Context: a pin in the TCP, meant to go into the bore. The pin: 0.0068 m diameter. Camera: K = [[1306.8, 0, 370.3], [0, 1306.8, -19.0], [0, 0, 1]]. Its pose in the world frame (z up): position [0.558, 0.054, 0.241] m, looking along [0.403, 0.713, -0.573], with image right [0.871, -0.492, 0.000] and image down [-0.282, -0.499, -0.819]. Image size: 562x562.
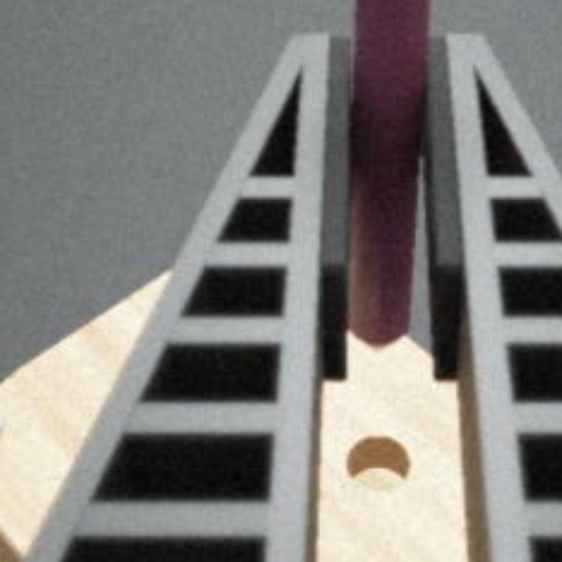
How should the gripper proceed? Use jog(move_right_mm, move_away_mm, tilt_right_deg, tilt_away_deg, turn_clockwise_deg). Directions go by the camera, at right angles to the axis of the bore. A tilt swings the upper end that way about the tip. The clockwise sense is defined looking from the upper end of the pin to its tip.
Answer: jog(0.2, 0.0, -2, 0, 0)

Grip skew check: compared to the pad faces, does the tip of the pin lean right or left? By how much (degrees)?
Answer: 1.6° left

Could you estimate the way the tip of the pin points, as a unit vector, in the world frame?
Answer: [-0.02, 0.01, -1.00]

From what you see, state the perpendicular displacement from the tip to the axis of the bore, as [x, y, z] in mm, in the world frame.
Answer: [0.1, -0.1, 0.0]

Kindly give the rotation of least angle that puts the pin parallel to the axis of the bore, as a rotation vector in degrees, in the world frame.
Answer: [-1, -1, 0]

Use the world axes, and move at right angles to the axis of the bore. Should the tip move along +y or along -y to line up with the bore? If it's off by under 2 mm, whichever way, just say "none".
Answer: none
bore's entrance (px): (378, 463)
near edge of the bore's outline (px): (377, 492)
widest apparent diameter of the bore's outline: 65 px
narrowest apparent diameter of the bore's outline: 56 px
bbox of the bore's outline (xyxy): [345, 435, 410, 491]
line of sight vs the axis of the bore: 34.8°
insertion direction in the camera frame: [0.00, 0.82, 0.57]
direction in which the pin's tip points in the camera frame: [-0.03, 0.82, 0.57]
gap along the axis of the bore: 21.1 mm
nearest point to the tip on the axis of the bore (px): (378, 345)
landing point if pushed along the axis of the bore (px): (376, 463)
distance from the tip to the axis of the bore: 0.2 mm
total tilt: 1.6°
